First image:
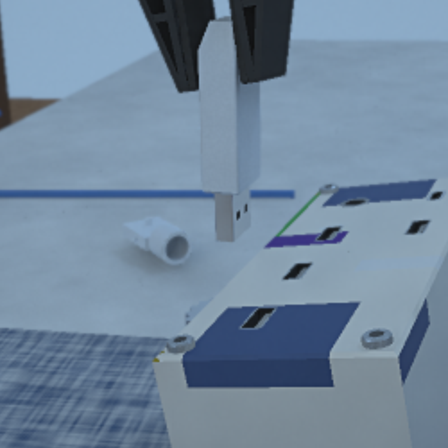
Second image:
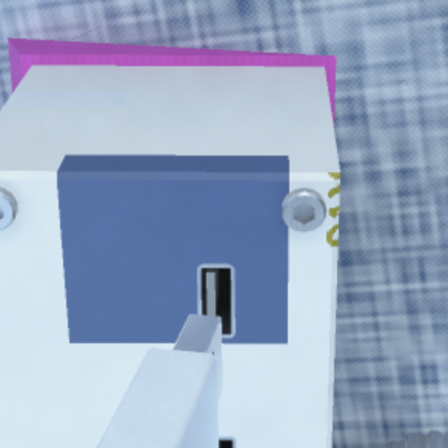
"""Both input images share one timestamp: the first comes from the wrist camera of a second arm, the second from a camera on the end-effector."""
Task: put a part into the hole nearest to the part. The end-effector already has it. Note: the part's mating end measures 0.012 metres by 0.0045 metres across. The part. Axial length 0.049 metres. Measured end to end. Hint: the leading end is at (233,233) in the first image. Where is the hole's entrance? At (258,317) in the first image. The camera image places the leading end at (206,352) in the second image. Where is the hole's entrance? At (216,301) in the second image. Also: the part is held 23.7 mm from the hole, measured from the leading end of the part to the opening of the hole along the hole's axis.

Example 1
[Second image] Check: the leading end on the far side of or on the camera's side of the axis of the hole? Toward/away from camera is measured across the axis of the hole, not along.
camera's side

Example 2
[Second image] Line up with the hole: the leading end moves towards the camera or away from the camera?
away

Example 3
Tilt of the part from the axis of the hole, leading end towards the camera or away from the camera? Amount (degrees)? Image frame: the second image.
towards, 1.1 degrees

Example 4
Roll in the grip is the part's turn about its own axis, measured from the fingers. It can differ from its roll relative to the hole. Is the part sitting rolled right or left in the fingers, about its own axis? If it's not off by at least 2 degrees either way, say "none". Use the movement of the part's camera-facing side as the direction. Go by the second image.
none

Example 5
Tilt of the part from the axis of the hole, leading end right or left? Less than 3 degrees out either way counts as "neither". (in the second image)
right

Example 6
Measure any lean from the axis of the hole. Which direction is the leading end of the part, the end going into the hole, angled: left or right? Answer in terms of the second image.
right

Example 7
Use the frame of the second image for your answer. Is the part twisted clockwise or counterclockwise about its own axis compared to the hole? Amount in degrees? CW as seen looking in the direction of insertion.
counterclockwise, 0.3 degrees
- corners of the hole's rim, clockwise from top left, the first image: (257,308), (275,307), (259,327), (241,328)
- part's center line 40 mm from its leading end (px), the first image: (229,62)
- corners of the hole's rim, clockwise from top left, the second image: (200,267), (231,267), (231,335), (202,334)
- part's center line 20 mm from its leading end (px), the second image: (168,441)
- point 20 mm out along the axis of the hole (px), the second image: (209,371)
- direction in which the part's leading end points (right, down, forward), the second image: [0.17, -0.38, 0.91]
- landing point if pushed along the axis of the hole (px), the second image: (215,270)
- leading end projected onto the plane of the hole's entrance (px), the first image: (251,326)

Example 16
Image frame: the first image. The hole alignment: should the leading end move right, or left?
right

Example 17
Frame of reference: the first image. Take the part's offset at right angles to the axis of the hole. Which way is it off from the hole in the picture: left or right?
Left
